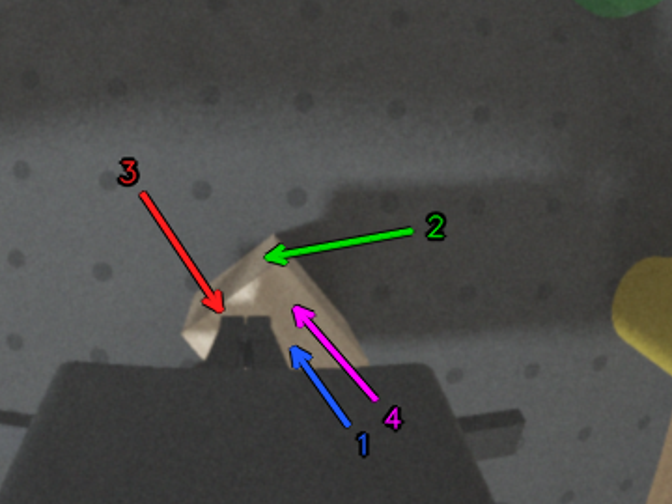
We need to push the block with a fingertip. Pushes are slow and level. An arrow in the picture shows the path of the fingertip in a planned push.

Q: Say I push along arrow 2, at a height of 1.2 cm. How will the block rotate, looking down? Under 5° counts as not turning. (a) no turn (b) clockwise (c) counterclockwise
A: c

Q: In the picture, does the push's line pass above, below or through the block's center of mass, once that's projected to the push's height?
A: Above it

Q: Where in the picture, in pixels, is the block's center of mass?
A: [273, 327]

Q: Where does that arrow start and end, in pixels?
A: From [410, 231] to [268, 257]
